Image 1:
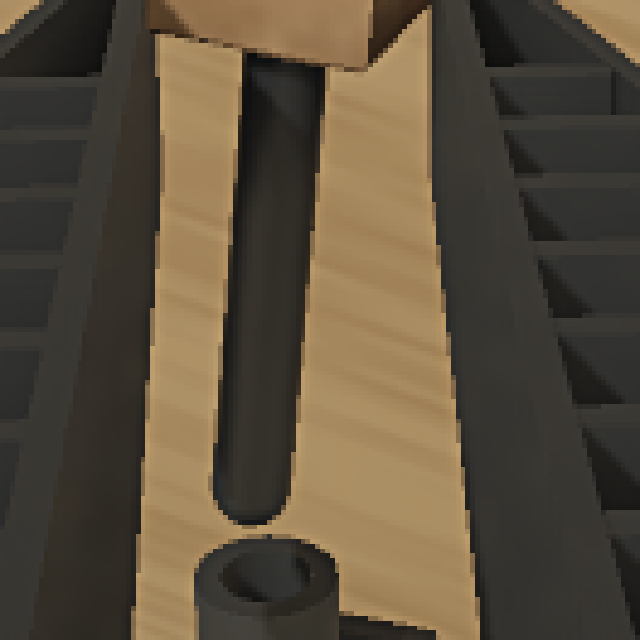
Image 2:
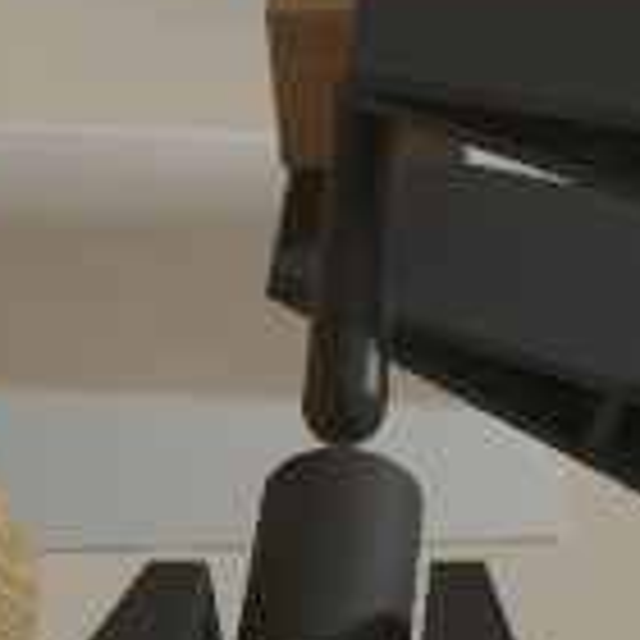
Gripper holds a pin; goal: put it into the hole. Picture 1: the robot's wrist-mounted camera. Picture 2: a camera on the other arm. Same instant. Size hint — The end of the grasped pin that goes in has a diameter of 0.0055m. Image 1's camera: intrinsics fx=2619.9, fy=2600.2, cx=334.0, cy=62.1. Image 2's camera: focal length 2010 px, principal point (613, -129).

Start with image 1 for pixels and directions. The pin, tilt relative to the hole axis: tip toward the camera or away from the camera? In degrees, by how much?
1.6° toward
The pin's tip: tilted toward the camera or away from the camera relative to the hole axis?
toward
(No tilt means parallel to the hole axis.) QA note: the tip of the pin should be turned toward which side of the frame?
Right
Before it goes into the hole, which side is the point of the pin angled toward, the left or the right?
It's angled toward the left.
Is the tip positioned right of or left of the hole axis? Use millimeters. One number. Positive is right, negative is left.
-1
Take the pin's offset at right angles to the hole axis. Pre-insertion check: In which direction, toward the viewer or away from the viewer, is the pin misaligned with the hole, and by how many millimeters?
Away from the viewer, 1 mm
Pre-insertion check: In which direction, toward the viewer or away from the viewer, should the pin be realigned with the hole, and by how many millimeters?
Toward the viewer, 1 mm
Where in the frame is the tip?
(248, 519)
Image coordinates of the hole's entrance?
(266, 575)
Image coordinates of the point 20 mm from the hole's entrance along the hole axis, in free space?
(258, 321)
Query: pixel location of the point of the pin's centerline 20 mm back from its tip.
(269, 259)
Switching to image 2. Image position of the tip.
(342, 435)
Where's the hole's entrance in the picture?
(343, 501)
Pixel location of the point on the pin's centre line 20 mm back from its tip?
(358, 231)
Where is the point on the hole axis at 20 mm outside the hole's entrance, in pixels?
(375, 268)
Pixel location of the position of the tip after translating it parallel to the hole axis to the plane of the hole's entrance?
(335, 487)
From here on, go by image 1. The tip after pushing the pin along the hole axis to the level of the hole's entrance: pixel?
(250, 568)
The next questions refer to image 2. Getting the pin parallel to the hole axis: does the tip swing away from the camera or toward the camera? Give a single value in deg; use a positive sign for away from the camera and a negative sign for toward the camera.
5.2
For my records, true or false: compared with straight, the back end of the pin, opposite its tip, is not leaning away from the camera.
False
